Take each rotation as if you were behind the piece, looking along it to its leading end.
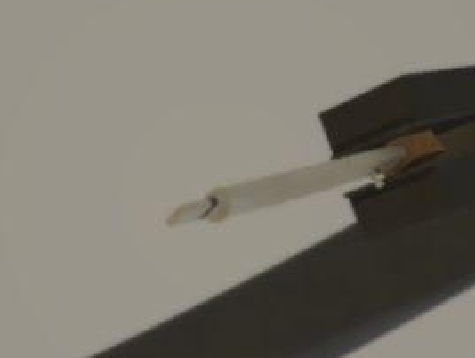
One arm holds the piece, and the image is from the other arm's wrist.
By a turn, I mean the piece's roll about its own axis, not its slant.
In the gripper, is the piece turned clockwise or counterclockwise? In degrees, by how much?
19° clockwise
